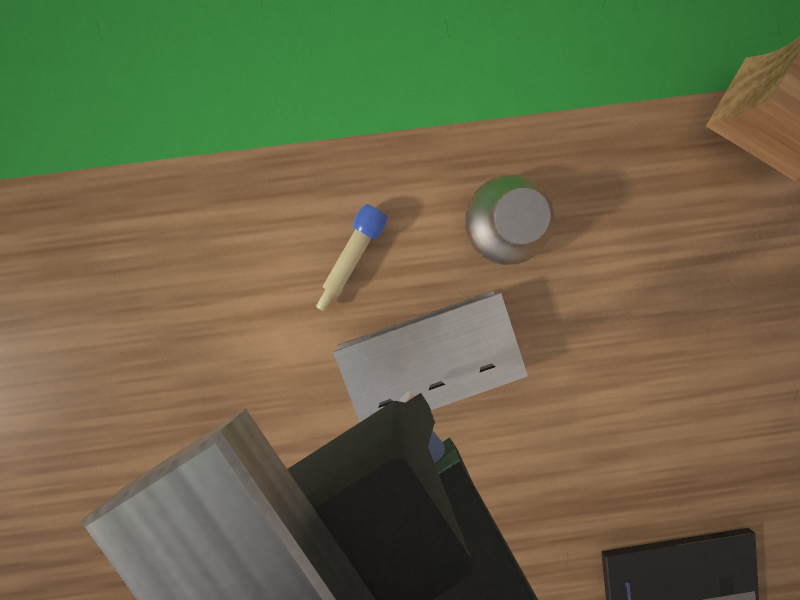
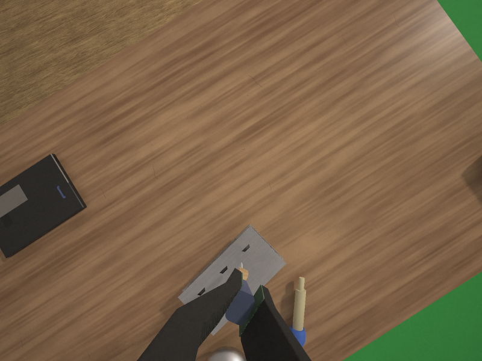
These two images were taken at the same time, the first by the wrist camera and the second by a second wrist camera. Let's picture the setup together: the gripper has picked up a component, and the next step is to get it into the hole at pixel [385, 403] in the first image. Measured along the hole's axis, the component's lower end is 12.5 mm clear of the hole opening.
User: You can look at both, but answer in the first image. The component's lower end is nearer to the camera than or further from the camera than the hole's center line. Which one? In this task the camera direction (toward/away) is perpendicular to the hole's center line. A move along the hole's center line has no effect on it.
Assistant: Nearer
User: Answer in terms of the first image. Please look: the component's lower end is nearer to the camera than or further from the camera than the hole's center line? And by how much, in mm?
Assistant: Nearer, 7 mm
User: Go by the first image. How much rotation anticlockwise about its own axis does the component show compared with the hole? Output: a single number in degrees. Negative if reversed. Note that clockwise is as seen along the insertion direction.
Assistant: 22
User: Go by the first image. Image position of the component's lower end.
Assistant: (405, 396)
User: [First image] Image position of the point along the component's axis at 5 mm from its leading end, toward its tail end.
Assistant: (405, 399)
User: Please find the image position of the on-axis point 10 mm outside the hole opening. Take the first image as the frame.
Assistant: (385, 411)
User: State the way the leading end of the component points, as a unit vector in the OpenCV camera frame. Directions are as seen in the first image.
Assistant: [-0.03, -0.04, 1.00]
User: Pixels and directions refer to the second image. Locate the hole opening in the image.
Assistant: (246, 248)
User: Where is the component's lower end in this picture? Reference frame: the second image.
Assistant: (240, 266)
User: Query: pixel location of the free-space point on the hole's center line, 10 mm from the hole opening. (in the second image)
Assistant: (246, 251)
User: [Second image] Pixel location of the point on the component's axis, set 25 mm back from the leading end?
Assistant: (240, 280)
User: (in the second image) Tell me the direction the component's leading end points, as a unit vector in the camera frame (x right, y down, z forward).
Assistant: [0.00, 0.00, 1.00]
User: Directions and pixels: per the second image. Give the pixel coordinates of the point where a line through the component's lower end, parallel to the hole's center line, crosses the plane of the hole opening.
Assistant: (240, 261)
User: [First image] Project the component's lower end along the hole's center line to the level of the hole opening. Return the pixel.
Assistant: (404, 386)
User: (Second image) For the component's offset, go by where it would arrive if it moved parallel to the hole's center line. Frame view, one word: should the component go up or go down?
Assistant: up
